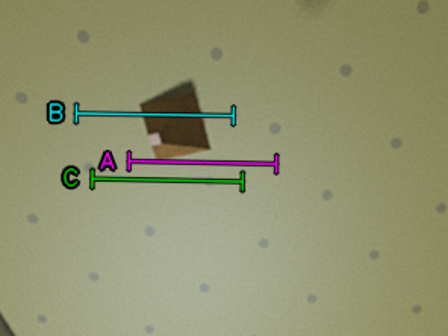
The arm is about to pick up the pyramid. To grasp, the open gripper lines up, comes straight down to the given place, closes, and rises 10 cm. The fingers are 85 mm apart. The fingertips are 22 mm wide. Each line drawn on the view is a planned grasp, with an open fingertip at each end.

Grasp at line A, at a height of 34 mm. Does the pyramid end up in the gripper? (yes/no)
no
